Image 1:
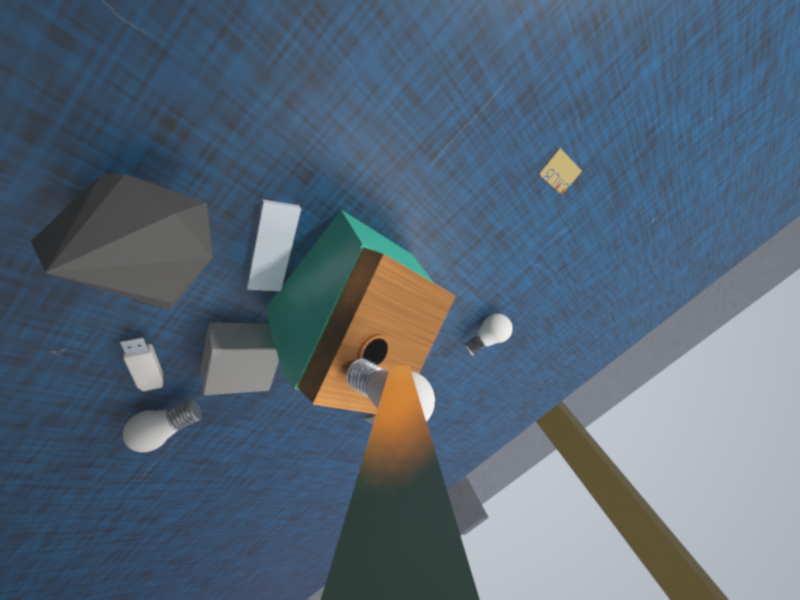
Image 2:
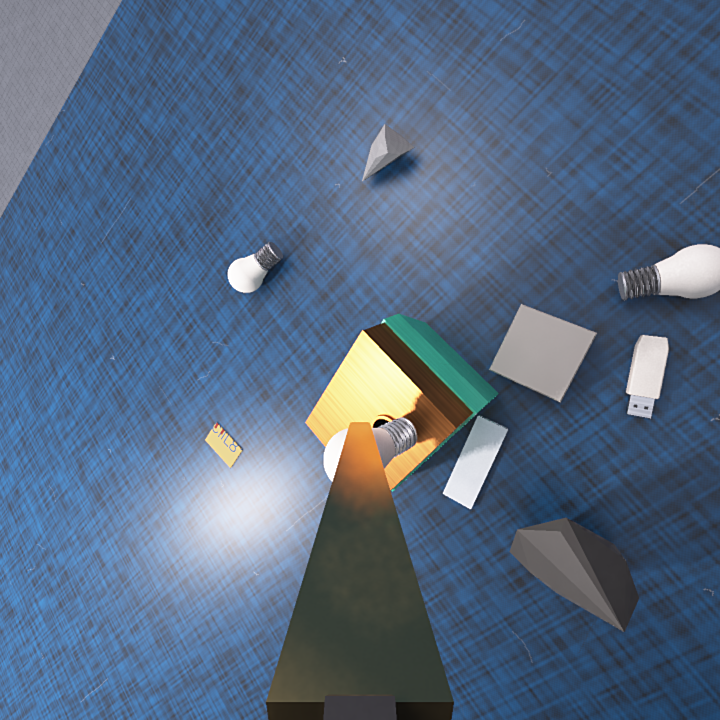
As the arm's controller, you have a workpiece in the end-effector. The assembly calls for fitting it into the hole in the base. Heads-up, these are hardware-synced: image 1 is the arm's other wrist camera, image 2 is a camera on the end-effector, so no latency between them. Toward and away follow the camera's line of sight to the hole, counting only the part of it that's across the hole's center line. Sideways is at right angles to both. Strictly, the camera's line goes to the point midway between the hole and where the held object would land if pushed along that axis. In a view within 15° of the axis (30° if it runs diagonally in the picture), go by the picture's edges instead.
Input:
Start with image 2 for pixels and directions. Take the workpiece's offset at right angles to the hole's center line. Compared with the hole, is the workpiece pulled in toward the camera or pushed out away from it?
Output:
Pulled in
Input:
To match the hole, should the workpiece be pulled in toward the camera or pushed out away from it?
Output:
Pushed out
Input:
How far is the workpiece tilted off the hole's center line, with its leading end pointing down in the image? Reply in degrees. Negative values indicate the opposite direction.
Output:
+7
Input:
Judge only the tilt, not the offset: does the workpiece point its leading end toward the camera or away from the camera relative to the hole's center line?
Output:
Toward
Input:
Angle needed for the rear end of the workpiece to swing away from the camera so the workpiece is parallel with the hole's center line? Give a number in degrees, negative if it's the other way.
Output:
-5
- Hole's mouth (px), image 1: (375, 352)
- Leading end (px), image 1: (356, 372)
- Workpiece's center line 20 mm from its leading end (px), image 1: (383, 387)
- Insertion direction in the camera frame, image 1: [-0.63, -0.30, 0.72]
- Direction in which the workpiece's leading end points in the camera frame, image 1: [-0.74, -0.28, 0.62]
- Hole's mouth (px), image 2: (385, 433)
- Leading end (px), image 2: (405, 432)
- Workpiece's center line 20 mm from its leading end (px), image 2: (378, 446)
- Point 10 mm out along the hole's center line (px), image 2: (374, 441)
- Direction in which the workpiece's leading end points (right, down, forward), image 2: [0.74, -0.24, 0.63]
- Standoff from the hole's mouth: 1.3 mm
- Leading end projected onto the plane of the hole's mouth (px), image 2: (407, 431)
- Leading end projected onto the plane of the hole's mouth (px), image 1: (355, 371)
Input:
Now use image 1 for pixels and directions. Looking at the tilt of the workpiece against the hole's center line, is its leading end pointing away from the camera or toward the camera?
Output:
Toward
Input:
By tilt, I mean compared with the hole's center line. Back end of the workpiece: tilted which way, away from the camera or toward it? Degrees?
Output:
Away from the camera, 7°
